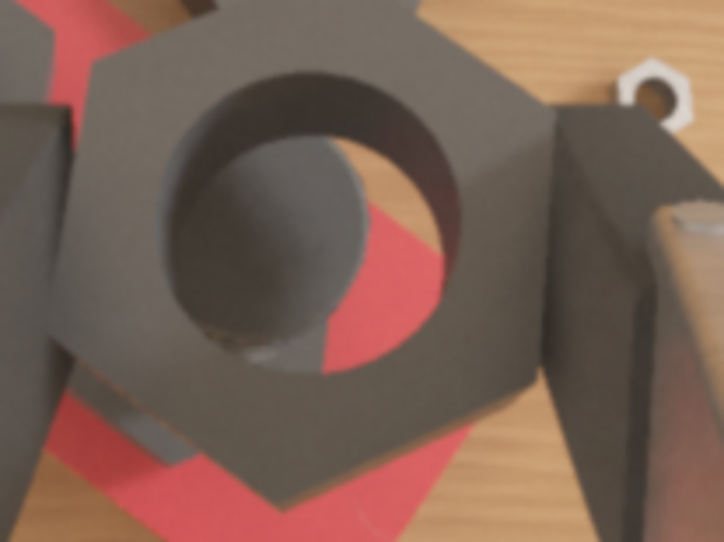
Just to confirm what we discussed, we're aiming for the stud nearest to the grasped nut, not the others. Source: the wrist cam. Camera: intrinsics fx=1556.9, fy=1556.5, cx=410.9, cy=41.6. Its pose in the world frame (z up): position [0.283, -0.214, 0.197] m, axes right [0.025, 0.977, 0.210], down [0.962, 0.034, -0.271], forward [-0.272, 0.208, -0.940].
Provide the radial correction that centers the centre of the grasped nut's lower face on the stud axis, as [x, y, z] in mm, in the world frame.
[-5.2, -4.2, 0.0]
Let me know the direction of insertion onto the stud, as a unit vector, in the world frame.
[0.00, 0.00, -1.00]
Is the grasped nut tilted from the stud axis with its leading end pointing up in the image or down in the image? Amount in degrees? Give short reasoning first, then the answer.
Leading end at (309, 264)
20 mm back along its center line: (309, 218)
If it were straight, that would be at (346, 231)
The difference has a component of 11.4 px up in the image
At about 12.37 px/mm, that's 11.4 / 12.37 = 0.9 mm
Its rear end leans asin(0.9 / 20) = 3° that way, so its leading end points down in the image
So: 3° down
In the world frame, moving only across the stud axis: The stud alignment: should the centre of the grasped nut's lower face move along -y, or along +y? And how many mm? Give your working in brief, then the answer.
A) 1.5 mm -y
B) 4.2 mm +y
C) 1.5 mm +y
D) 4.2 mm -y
Move right ≈ -4.4 mm, along [0.03, 1.00, 0.00]
Move down in the image ≈ -5.1 mm, along [1.00, -0.03, 0.00]
y: -4.4 × 1.0 + -5.1 × -0.03 = -4.2 mm
So: D
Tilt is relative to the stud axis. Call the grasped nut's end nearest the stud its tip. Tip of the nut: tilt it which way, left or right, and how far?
9° to the left
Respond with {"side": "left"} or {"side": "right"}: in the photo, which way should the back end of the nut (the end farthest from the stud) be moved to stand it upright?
{"side": "right"}
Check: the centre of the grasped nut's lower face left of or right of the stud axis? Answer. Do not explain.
right
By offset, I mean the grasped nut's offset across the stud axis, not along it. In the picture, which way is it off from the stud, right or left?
right
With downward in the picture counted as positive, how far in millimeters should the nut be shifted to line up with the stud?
-5.1 mm
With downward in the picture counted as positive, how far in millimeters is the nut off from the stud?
+5.1 mm
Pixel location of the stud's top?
(254, 222)
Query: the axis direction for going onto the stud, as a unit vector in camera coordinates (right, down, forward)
[-0.21, 0.27, 0.94]
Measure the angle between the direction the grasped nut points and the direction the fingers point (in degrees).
32
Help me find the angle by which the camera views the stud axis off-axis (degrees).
11
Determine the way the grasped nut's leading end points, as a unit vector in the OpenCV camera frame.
[-0.06, 0.32, 0.95]
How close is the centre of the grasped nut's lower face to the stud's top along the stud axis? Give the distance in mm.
Unclear from nearly end-on: probably 1 to 18 mm. A side view would settle it.
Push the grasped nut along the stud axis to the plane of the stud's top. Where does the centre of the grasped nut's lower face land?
(297, 276)
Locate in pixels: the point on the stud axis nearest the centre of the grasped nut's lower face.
(264, 208)
